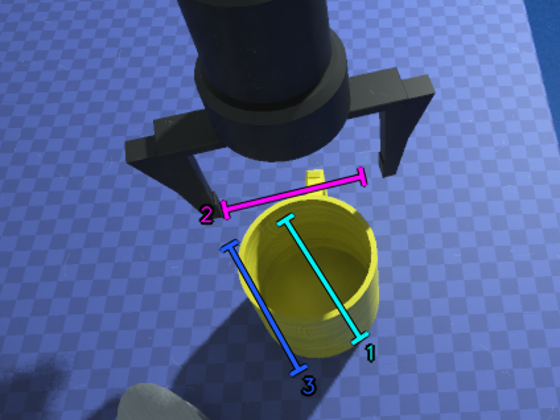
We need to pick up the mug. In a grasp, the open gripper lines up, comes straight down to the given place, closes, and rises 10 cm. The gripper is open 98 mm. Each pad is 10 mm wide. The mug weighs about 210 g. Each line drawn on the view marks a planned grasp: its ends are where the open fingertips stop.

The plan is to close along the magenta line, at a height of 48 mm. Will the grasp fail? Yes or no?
No
